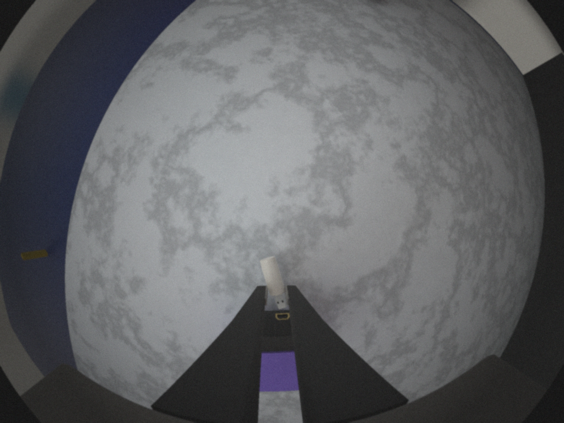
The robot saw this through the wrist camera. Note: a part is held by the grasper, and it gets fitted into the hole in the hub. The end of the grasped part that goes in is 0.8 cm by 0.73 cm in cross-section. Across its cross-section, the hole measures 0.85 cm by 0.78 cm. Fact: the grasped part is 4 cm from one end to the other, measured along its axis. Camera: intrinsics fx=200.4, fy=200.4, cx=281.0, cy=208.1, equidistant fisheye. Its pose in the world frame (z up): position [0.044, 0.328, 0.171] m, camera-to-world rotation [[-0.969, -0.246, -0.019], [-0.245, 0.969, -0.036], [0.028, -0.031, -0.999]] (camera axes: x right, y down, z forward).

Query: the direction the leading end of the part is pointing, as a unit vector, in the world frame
[-0.50, 0.86, 0.09]
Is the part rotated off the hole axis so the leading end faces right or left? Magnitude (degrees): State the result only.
Right, 14°
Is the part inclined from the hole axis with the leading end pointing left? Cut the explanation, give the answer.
No
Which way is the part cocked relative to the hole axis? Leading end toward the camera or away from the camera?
Toward
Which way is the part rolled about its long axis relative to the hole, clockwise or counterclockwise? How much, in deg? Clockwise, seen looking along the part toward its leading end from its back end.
Can't tell exactly from this view: somewhere between 31° clockwise and 13° counterclockwise. A closer look or another angle would help.
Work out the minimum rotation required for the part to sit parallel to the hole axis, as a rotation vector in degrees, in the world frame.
[-5, -2, -14]
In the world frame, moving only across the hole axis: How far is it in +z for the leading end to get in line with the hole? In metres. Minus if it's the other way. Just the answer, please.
-0.0013
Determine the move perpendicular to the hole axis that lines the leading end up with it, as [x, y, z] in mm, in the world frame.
[0.2, 0.1, -1.3]
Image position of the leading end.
(282, 307)
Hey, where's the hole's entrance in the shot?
(282, 316)
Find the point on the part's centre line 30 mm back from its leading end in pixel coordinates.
(271, 270)
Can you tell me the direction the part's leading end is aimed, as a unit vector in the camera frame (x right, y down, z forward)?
[0.28, 0.95, -0.11]
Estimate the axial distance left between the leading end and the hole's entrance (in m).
0.0092 m
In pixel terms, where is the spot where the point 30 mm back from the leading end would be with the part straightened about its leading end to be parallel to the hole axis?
(280, 270)
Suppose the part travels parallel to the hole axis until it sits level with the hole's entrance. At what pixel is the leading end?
(282, 317)
